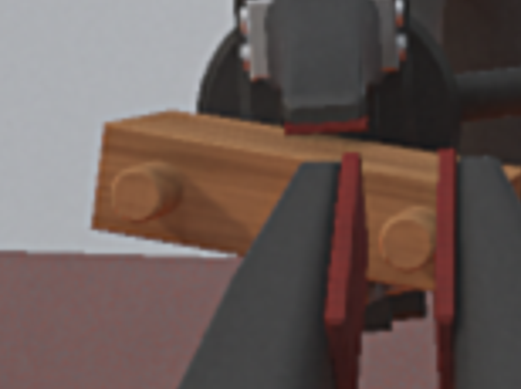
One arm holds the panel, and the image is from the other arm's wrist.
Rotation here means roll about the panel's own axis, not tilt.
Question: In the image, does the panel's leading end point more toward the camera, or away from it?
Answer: toward
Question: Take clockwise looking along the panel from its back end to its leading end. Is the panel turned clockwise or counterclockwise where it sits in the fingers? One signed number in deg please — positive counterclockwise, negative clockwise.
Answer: 12
